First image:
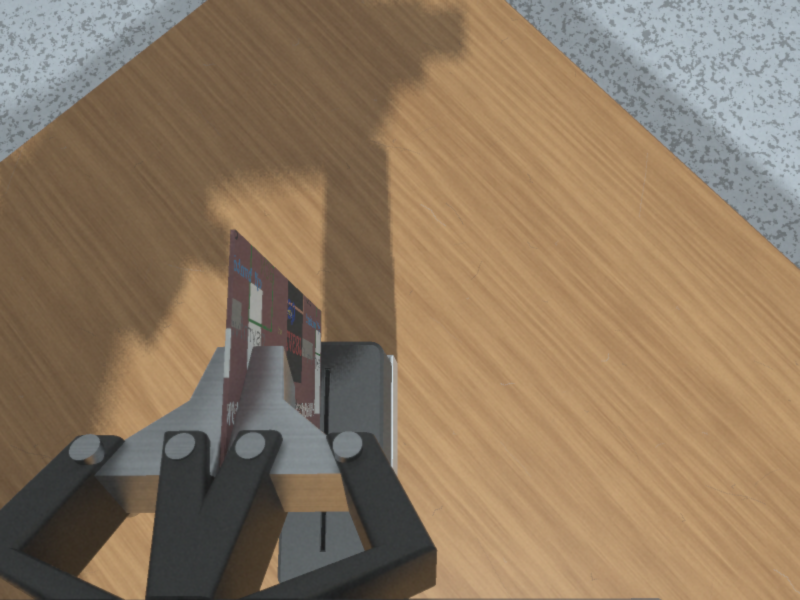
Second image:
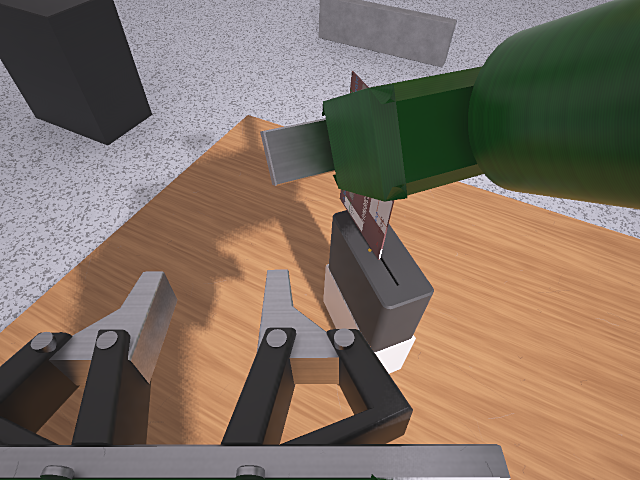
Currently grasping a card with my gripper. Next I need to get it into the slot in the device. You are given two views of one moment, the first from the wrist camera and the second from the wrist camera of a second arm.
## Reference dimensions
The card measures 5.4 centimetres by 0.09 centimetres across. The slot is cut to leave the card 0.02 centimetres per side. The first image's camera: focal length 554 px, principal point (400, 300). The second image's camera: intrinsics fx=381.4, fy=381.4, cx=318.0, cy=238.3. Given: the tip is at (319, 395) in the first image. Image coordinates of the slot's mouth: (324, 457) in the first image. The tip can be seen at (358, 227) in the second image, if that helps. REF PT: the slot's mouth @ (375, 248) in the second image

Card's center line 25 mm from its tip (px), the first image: (302, 394)
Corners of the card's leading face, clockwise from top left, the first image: (318, 315), (321, 315), (319, 480), (316, 480)
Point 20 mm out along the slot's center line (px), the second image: (380, 225)
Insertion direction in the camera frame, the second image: [-0.03, 0.64, 0.76]
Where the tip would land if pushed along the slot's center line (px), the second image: (358, 227)
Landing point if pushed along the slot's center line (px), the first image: (319, 395)
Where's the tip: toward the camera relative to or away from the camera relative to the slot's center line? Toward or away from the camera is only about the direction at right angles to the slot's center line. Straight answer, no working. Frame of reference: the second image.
Away
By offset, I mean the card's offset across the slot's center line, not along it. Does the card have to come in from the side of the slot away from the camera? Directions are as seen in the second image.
Yes
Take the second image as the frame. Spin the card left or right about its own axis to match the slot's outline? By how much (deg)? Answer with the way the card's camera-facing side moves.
1° left
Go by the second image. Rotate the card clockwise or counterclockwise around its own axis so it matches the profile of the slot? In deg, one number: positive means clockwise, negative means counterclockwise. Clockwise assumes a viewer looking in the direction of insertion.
1
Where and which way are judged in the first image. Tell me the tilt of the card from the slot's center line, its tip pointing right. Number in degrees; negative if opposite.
0
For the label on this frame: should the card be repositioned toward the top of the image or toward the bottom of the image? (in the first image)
Bottom
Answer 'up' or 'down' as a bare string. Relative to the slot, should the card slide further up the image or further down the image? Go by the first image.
down
